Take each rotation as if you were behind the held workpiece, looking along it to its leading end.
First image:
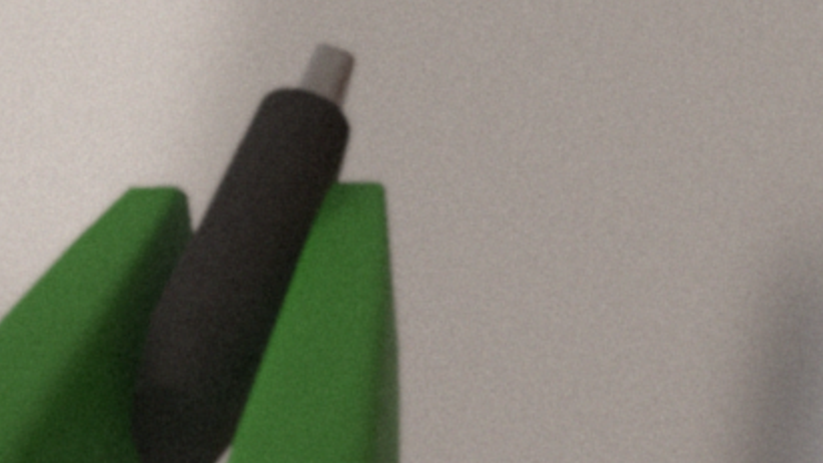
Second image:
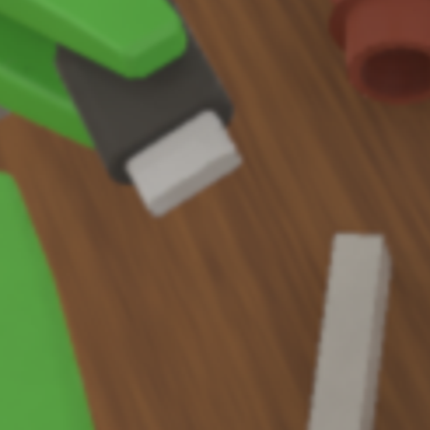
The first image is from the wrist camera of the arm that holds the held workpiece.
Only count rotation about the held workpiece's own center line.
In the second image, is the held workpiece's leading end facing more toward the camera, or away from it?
toward
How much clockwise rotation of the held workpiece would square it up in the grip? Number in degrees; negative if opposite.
-16
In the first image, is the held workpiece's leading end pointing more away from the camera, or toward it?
away
